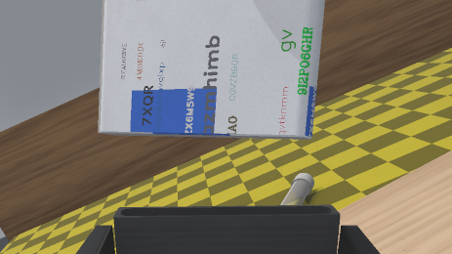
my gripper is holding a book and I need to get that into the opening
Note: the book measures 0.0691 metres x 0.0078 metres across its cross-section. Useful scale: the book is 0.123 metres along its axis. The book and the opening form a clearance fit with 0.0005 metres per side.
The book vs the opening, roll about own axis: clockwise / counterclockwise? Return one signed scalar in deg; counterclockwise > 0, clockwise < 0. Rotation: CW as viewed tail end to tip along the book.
-31

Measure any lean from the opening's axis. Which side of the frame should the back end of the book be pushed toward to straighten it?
Left

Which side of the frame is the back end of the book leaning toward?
Right

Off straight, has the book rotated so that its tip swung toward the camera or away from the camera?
Toward the camera

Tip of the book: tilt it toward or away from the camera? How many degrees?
Away, 13°

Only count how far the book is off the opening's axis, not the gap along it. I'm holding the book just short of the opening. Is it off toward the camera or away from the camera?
It's off toward the camera.

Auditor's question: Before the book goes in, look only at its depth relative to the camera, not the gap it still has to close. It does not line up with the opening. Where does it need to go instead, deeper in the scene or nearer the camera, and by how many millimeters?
Deeper in the scene, 11.3 mm

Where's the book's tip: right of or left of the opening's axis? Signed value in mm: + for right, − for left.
-9.6

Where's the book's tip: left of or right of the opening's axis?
left

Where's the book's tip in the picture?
(195, 135)

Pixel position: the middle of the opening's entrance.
(226, 210)

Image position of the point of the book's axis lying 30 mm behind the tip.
(202, 27)

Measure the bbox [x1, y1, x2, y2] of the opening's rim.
[122, 206, 332, 215]

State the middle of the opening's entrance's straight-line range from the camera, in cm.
16.1 cm

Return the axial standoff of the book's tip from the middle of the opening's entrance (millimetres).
26.1 mm

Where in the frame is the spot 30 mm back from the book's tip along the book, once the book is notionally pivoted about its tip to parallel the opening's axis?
(193, 21)

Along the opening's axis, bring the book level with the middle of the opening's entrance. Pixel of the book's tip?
(196, 221)

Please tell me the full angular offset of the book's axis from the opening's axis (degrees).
14 degrees
